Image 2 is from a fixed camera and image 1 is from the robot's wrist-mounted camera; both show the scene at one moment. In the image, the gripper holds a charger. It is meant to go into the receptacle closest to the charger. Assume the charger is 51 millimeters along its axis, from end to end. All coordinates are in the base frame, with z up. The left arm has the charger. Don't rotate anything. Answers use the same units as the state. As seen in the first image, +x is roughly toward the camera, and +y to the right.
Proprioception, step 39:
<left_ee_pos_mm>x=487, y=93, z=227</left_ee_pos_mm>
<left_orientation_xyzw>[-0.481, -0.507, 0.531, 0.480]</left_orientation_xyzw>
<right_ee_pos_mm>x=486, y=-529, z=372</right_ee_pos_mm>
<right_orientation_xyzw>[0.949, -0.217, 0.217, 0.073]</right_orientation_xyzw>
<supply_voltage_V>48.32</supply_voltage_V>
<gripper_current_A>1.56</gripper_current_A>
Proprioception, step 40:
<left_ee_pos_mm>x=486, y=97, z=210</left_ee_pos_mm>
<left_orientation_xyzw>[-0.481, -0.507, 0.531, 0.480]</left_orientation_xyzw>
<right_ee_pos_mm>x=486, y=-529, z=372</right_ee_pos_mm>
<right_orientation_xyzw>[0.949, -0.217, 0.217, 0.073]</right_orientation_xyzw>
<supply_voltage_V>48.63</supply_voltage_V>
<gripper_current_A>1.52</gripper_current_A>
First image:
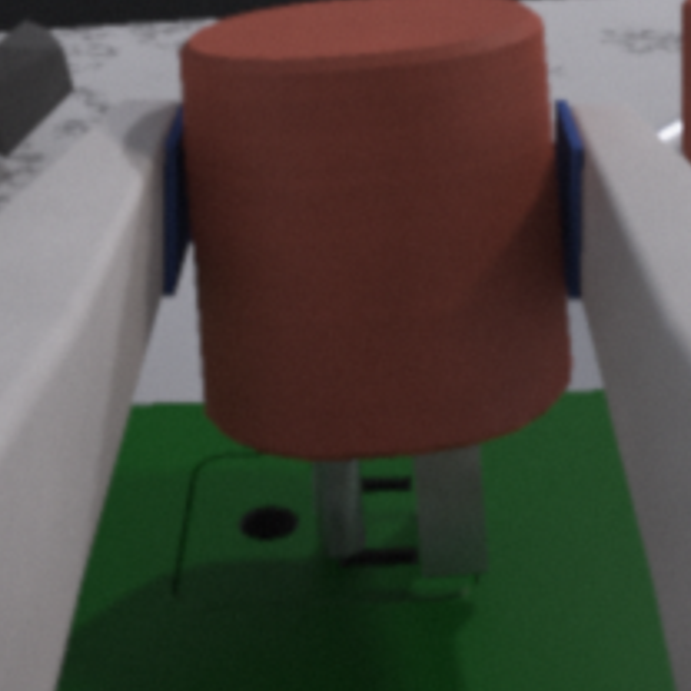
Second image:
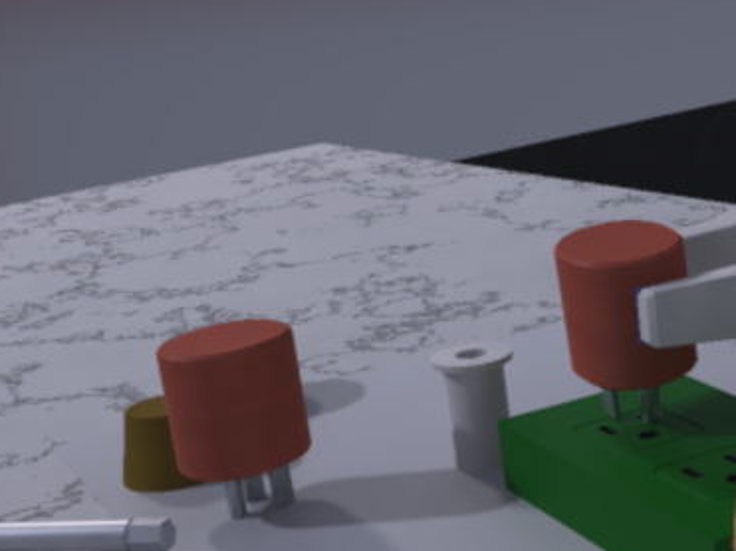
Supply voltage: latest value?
48.63 V
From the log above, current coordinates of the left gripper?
x=486, y=97, z=210
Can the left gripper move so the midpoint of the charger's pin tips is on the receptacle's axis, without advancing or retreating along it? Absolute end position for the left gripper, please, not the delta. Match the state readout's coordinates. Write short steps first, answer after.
Now at x=486, y=97, z=210
Move by x=-5, y=-8, z=0
x: 486 - 5 = 481
y: 97 - 8 = 89
z: 210 + 0 = 210
Answer: x=481, y=89, z=210
